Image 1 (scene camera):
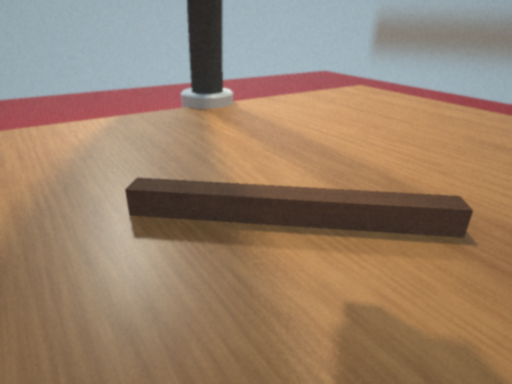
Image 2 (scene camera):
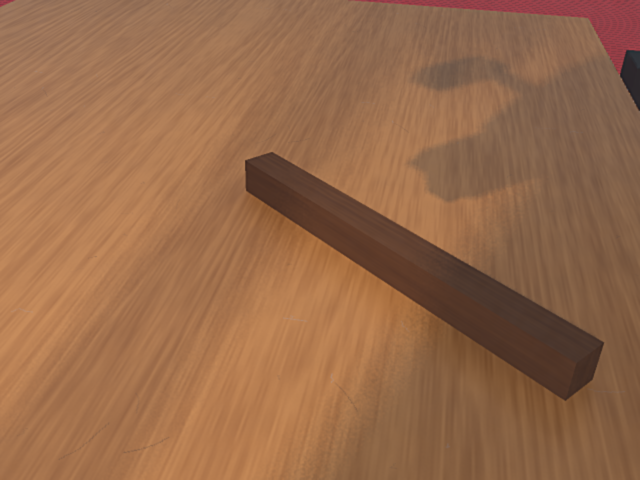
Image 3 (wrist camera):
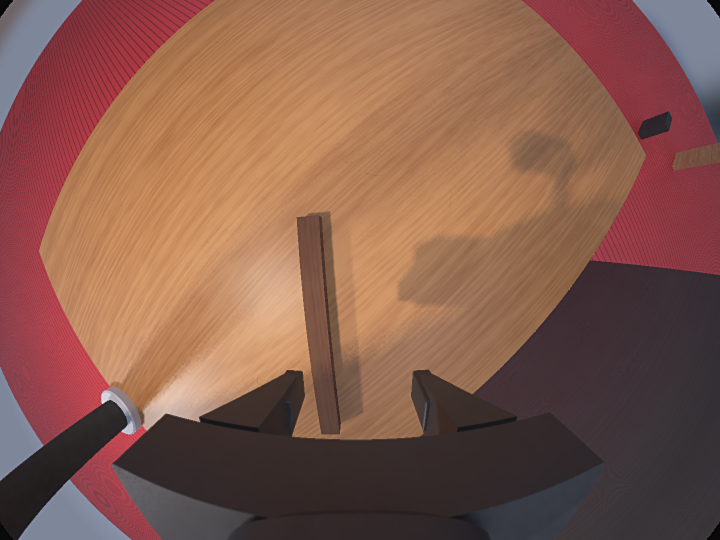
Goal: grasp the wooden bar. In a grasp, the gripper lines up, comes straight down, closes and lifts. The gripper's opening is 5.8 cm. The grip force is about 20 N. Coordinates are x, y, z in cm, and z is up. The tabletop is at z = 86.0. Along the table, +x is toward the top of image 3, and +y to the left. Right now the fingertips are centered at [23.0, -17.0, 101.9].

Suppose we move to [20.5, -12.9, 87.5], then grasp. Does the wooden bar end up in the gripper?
Yes
